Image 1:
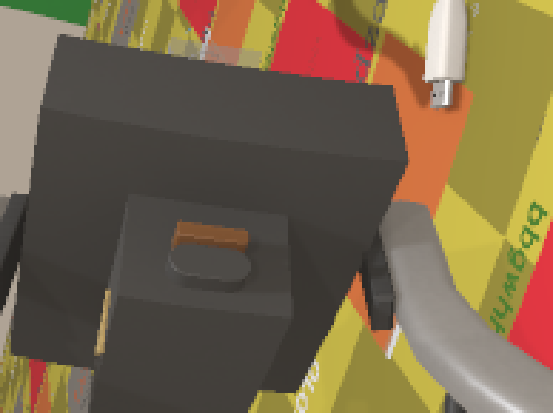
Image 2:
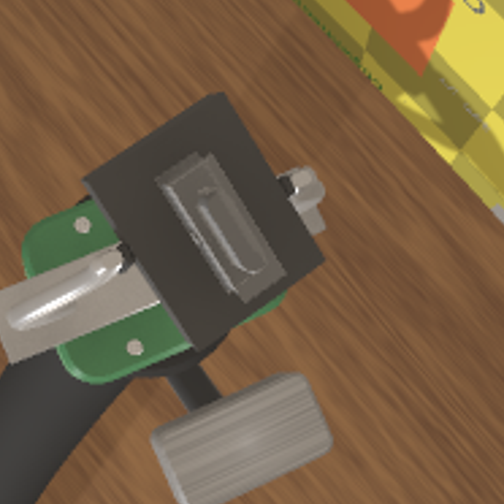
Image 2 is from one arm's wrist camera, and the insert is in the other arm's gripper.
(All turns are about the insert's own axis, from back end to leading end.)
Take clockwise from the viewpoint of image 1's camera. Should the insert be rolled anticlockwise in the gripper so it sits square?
yes

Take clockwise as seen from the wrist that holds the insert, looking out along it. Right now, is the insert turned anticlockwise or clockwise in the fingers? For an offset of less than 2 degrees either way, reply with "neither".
clockwise

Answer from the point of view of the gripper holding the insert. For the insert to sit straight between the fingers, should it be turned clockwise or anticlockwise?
anticlockwise
